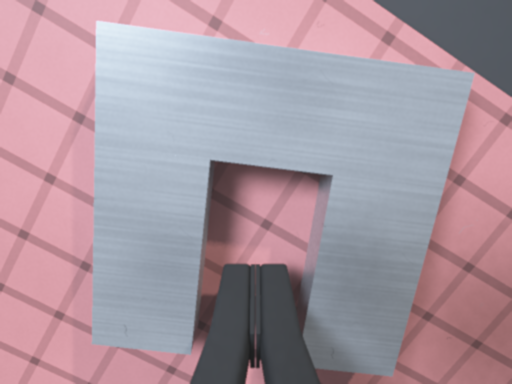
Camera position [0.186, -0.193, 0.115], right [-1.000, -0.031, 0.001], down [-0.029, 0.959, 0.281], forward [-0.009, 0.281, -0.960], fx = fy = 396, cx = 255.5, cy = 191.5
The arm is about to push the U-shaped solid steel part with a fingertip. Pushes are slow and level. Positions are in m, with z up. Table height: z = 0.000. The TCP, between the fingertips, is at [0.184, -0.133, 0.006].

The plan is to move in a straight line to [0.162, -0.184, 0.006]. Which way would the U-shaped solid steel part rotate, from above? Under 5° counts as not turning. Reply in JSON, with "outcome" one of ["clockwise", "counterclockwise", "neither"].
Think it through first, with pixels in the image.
The push goes from [255, 282] to [344, 115].
In the image, it goes mostly up.
The center of mass is at [265, 197].
The push's line passes right of the center of mass.
Pushing up, right of the center of mass, turns it counterclockwise.
Answer: {"outcome": "counterclockwise"}

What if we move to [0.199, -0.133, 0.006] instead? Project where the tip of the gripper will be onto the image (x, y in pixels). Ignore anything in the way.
[207, 280]
